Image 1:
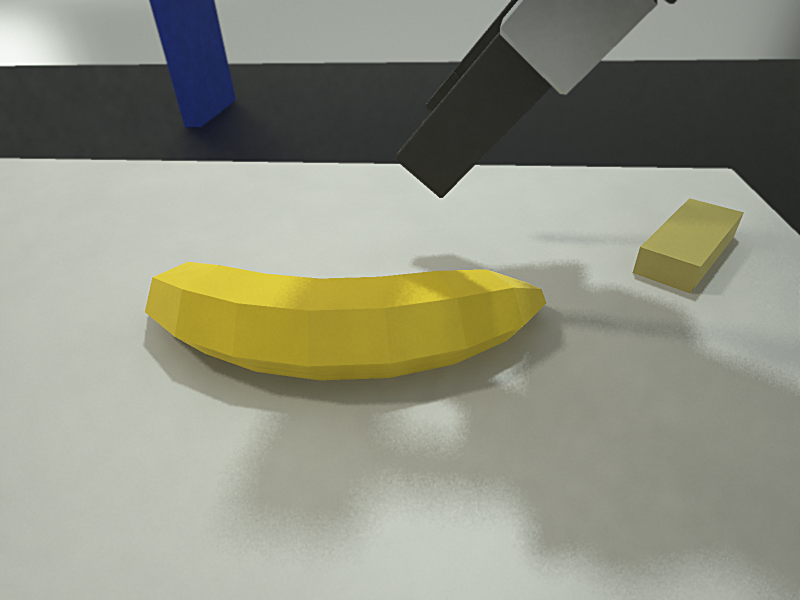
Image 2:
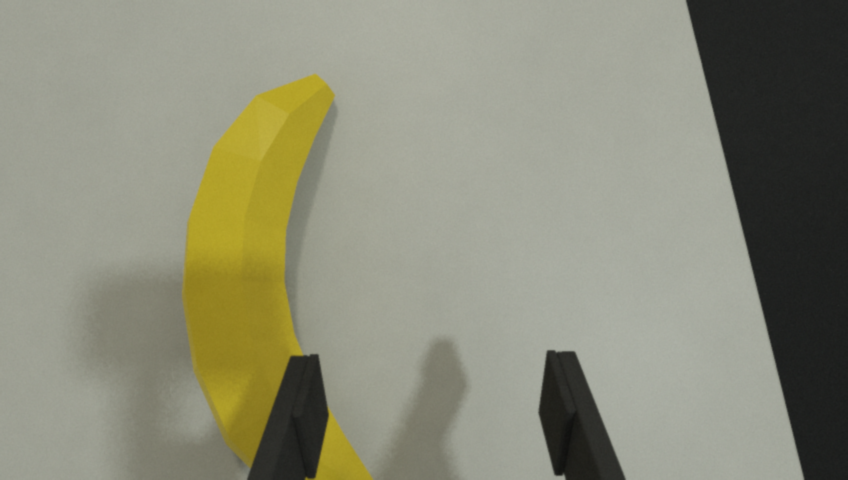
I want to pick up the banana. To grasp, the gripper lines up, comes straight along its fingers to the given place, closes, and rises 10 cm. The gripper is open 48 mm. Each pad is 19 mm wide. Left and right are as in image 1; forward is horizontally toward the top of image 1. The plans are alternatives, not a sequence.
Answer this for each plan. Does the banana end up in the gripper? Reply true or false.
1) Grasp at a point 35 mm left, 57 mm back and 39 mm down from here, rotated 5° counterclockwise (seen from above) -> true
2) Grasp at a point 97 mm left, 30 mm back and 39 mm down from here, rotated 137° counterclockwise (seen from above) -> false
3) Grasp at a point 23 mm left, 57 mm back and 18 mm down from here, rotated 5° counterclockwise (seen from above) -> false
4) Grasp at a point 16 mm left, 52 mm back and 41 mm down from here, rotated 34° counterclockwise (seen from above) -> true
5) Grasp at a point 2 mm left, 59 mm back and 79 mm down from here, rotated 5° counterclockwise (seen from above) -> false
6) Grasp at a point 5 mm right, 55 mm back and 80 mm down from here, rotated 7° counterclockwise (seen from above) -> false
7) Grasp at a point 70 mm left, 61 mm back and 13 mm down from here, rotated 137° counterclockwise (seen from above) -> false
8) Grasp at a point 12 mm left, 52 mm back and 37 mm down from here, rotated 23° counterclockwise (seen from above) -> true
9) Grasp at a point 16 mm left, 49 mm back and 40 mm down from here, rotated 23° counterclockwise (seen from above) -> true
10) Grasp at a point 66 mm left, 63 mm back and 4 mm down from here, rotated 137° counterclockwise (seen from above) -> false
